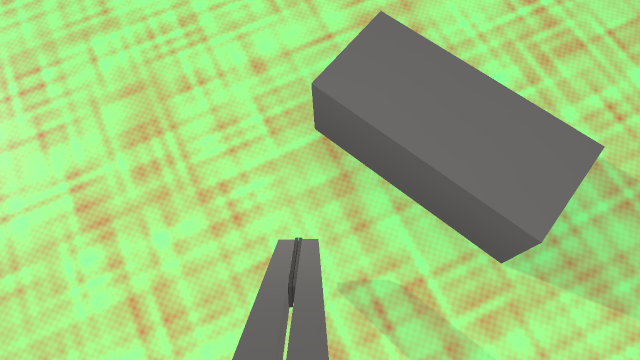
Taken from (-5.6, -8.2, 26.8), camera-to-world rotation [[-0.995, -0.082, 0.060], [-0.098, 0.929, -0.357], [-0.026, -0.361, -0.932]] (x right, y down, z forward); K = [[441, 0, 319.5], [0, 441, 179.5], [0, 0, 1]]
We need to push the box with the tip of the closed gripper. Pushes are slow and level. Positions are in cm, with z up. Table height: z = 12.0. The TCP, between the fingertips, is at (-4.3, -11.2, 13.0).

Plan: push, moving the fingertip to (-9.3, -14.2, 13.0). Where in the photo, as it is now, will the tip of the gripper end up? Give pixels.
(457, 172)

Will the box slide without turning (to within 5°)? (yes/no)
no
